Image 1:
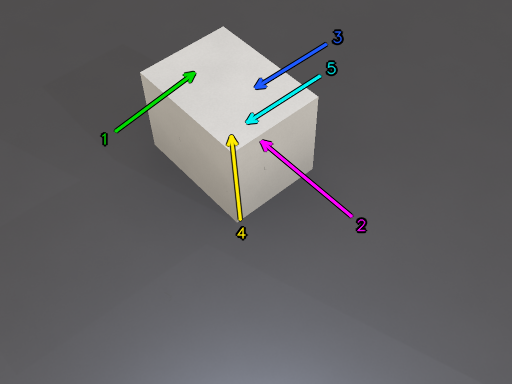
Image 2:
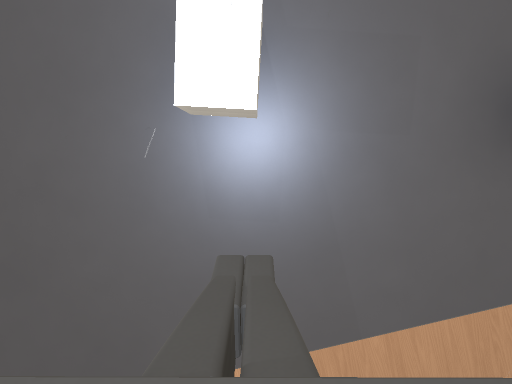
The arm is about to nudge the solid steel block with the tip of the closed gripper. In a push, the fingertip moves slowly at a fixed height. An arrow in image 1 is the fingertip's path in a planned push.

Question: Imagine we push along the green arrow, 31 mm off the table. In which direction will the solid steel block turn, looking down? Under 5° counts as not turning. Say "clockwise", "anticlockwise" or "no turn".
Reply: clockwise

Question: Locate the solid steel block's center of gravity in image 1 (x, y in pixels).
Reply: (230, 122)
